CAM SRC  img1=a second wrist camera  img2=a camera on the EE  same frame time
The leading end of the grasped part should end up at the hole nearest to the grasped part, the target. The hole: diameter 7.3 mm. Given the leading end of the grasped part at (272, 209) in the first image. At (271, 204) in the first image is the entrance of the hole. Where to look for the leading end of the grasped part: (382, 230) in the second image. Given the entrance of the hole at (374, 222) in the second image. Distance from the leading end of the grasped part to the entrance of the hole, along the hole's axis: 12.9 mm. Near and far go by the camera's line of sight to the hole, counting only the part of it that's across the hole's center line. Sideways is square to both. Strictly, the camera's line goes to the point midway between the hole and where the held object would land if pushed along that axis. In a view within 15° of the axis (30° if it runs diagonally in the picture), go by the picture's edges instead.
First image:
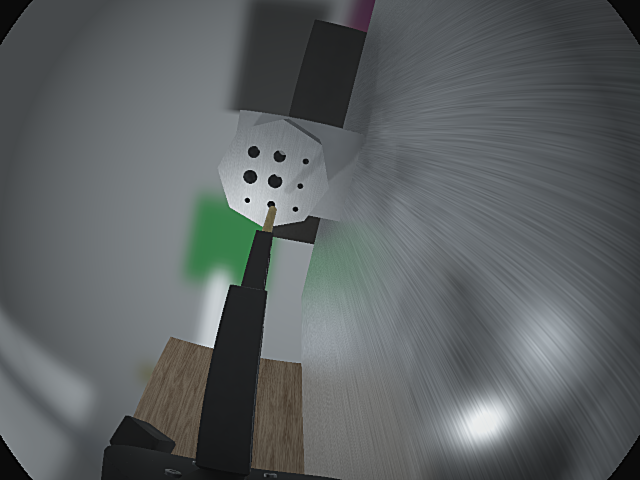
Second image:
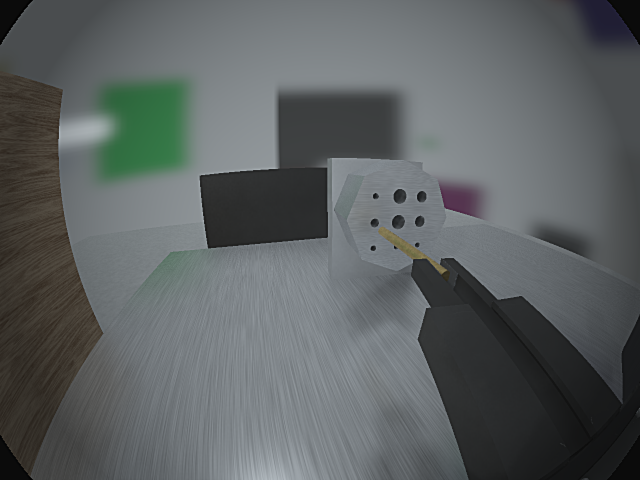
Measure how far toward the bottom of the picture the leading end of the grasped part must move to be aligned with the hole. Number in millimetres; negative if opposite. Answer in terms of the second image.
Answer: -3
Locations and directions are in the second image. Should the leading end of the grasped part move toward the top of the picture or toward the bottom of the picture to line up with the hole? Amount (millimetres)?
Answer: 3 mm up
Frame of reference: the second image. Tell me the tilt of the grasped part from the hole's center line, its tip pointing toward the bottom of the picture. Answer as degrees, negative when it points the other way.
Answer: -2
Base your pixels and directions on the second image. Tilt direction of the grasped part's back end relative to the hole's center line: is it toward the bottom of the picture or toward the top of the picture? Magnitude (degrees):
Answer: 2° down
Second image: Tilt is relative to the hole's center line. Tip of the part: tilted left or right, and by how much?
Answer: Left by 3°
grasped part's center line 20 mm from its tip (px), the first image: (270, 219)
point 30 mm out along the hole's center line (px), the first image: (265, 219)
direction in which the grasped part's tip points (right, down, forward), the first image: [-0.08, -0.47, 0.88]
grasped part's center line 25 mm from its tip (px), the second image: (397, 242)
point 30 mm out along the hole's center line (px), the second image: (390, 233)
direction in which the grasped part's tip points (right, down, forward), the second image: [-0.19, -0.33, 0.93]
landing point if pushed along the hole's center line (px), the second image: (376, 226)
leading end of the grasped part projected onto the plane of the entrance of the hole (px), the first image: (274, 204)
